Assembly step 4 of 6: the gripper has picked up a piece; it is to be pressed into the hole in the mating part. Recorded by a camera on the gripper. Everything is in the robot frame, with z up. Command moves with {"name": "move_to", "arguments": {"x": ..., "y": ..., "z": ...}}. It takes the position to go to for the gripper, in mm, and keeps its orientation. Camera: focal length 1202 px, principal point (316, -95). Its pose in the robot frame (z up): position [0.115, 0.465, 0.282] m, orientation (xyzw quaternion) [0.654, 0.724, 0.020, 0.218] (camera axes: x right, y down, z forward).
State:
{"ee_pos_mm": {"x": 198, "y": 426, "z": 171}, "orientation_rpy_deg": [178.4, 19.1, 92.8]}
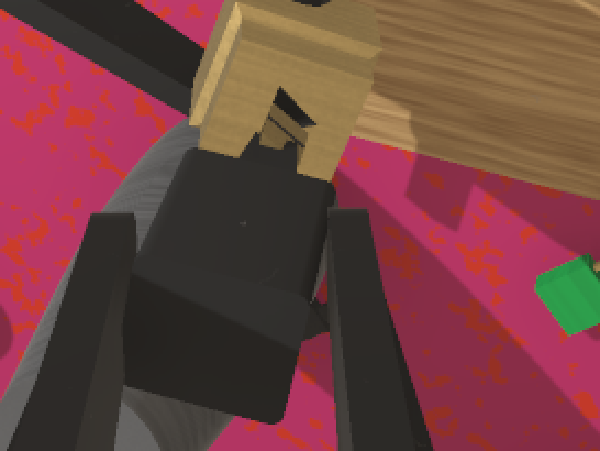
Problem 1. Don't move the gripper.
{"name": "move_to", "arguments": {"x": 198, "y": 426, "z": 171}}

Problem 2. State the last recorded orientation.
[178.4, 19.1, 92.8]

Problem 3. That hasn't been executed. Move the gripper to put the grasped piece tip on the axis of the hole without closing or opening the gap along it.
{"name": "move_to", "arguments": {"x": 200, "y": 427, "z": 171}}
